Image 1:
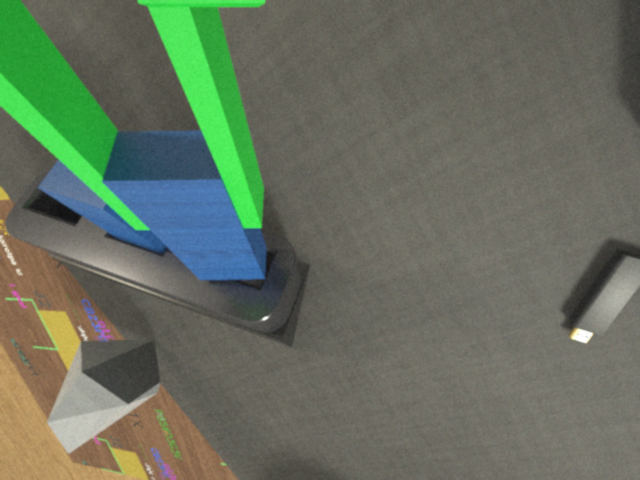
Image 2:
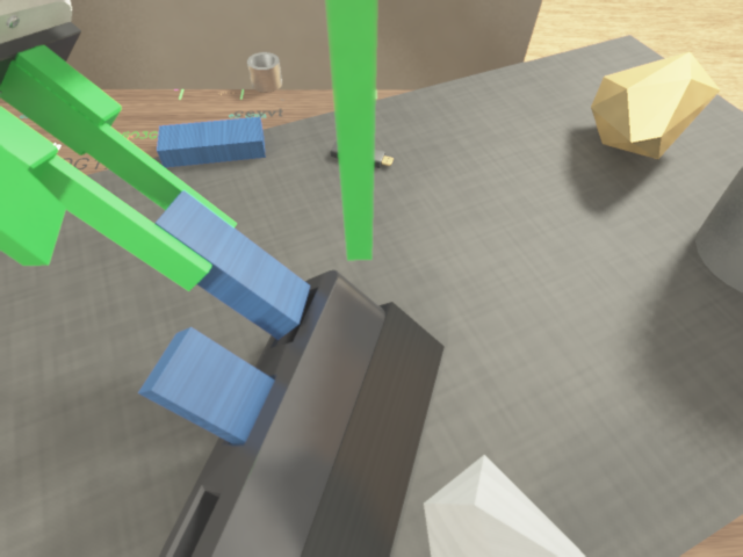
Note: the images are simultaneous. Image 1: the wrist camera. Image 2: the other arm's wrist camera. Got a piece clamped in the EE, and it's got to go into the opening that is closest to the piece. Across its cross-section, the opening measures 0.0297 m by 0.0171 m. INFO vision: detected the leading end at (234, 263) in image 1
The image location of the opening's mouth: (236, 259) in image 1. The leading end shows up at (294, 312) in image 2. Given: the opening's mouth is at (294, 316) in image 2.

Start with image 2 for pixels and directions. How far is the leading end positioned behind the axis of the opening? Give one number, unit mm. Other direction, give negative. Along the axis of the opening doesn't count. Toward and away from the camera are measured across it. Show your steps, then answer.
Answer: Image 2: leading end at (294, 312), opening at (294, 316)
Image 1: leading end at (234, 263), opening at (236, 259)
Let g be the gap along the axis, d the offset away from image 2's camera, and s the offset downward in image 2
s ≈ -1.9 mm
In image 2 it looks 1.5 mm out along the axis: 0.93 g + 0.37 d = 1.5
In image 1 it looks -1.9 mm across the axis (right is positive): 1.0 d - 0.02 s = -1.9
Solving: g = 2.4 mm, d = -1.9 mm
Final answer: -1.9
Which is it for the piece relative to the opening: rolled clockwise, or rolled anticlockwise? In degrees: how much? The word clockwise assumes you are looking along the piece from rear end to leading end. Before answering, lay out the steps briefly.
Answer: Across its leading end, its midline runs from (285, 319) to (304, 304)
Matched to the opening, that would run from (286, 315) to (302, 308)
So it's rolled about 21° anticlockwise
Final answer: Anticlockwise, 21°
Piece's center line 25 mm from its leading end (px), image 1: (219, 239)
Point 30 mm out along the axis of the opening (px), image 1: (215, 233)
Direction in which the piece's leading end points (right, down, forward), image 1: [-0.01, 0.43, 0.90]
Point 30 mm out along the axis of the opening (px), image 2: (246, 281)
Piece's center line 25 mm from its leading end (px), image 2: (253, 282)
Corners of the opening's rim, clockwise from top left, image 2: (297, 296), (316, 289), (292, 339), (273, 344)
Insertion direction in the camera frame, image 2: [0.68, 0.59, 0.44]
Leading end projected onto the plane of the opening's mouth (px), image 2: (298, 314)
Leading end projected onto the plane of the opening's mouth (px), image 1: (235, 264)
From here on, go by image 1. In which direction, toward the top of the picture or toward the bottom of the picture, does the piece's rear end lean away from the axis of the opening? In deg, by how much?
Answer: Up, 3°
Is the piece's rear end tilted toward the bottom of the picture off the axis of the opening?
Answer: No
